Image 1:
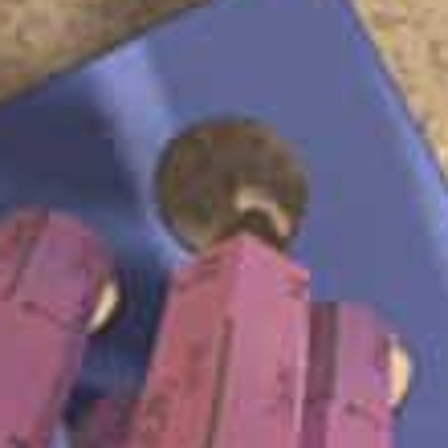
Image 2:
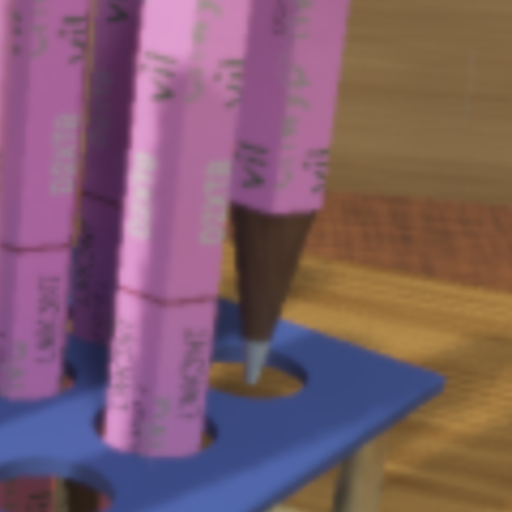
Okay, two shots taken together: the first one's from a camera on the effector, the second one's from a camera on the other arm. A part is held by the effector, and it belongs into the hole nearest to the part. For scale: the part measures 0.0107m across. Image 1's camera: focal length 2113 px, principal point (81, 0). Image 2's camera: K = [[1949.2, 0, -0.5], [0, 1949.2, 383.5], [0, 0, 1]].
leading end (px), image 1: (259, 204)
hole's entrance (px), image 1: (228, 190)
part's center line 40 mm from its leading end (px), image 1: (222, 421)
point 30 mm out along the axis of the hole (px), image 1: (197, 337)
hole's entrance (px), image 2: (248, 371)
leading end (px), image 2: (251, 381)
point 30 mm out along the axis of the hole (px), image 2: (282, 99)
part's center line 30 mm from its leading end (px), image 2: (285, 106)
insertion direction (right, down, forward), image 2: [-0.05, 0.89, 0.45]
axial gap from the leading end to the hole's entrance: 0 mm
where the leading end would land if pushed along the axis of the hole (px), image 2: (251, 382)
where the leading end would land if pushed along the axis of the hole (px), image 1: (259, 203)
